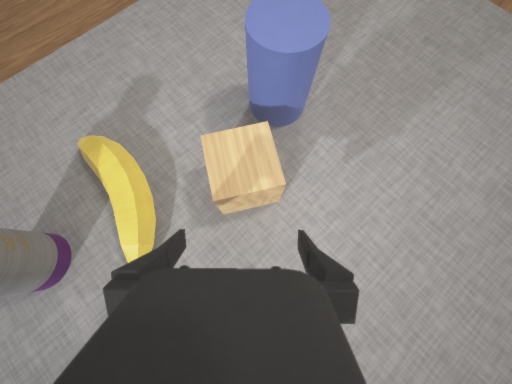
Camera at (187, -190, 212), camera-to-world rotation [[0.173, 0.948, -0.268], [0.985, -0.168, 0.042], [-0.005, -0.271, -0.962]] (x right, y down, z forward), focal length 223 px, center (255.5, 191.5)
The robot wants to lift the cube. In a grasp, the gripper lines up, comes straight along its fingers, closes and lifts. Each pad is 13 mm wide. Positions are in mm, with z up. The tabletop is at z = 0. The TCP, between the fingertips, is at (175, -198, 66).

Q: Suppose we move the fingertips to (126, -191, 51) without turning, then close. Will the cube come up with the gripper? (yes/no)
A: yes

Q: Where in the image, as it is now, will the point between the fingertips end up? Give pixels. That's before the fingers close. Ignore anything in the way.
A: (241, 173)

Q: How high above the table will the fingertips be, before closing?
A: 51 mm

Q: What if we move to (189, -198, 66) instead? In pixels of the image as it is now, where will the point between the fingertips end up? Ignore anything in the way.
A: (244, 259)

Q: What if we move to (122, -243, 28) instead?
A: (183, 189)
